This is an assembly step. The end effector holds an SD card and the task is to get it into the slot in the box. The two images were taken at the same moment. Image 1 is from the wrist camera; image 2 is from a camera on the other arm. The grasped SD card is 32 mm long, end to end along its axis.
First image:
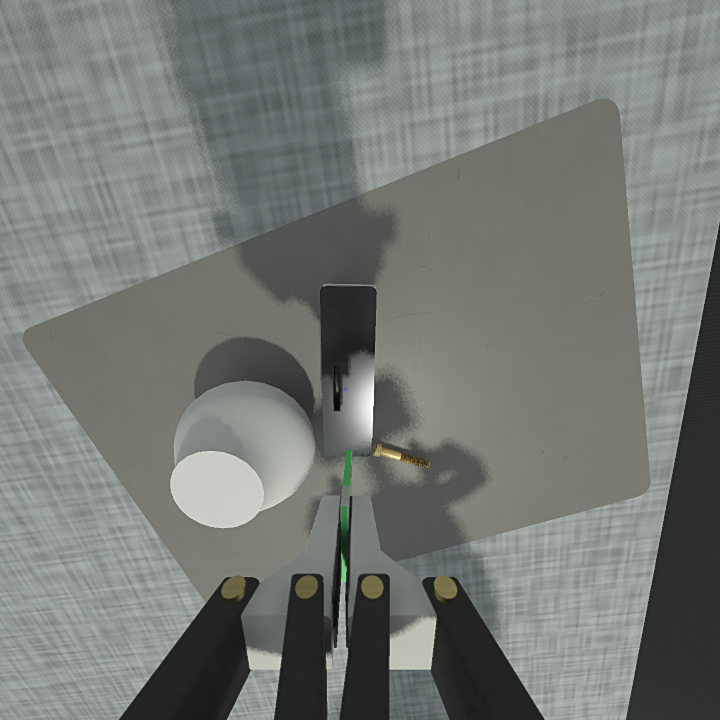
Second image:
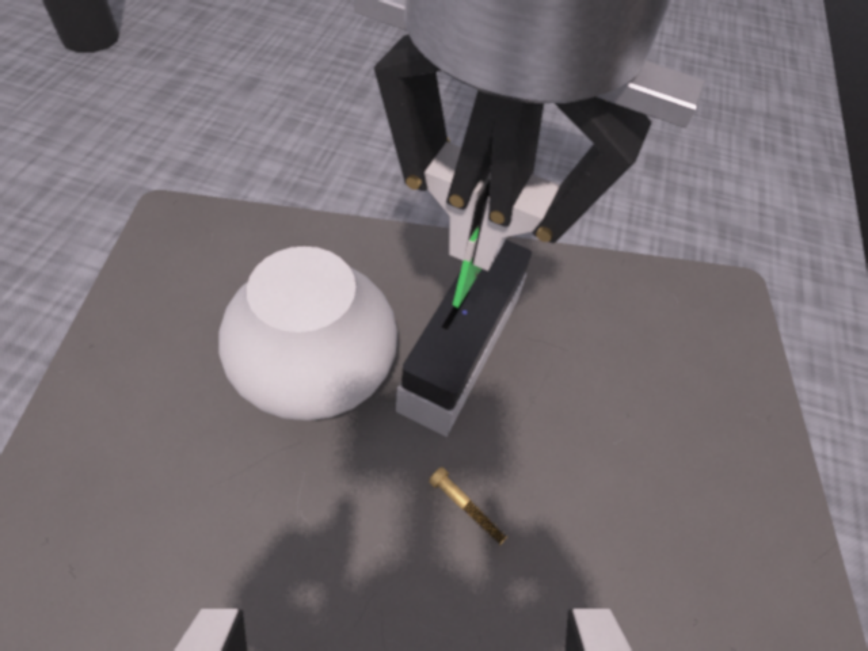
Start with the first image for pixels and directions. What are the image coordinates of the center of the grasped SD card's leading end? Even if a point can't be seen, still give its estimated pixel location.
(349, 478)
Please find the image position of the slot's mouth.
(336, 389)
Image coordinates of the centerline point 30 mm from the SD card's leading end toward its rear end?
(345, 539)
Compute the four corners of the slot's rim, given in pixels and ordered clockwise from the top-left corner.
(333, 366), (339, 366), (339, 411), (333, 410)
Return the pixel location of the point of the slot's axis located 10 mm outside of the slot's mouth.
(334, 396)
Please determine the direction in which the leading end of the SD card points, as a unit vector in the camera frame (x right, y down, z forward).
[0.00, -0.16, 0.99]
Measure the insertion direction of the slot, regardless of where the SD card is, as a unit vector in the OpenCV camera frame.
[0.00, -0.28, 0.96]
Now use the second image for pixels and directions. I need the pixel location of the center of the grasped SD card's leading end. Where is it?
(467, 286)
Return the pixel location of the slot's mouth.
(455, 308)
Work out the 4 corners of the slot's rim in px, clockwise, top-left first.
(463, 288), (469, 291), (447, 329), (441, 326)
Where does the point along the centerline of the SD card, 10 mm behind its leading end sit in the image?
(472, 267)
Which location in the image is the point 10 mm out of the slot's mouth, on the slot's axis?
(458, 295)
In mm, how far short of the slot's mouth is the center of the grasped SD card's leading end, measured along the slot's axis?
44 mm
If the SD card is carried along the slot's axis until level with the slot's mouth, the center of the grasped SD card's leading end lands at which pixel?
(454, 346)
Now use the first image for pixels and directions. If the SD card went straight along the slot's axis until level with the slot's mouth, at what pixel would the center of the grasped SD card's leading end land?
(352, 422)
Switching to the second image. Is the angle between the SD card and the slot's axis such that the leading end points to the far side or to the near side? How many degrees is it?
near side, 7 deg
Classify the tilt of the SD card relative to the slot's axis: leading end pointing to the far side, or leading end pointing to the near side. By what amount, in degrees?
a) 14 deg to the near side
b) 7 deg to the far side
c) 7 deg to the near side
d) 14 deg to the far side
c
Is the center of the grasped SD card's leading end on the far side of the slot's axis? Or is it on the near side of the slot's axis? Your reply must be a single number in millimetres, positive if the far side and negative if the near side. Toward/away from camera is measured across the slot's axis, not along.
-21
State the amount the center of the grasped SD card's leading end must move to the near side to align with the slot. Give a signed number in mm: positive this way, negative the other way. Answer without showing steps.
-21
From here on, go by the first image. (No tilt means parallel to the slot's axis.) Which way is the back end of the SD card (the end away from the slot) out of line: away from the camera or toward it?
Toward it
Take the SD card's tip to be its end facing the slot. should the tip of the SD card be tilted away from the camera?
no
